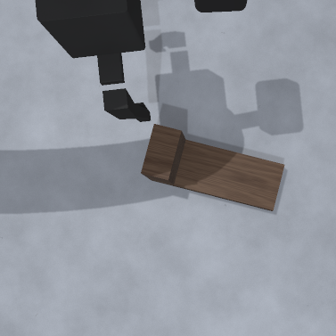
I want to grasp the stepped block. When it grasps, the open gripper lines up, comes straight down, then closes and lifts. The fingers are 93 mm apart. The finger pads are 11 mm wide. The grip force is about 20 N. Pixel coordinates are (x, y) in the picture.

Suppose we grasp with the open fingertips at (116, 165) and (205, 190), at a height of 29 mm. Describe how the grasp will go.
It's held firmly, and lifts cleanly.
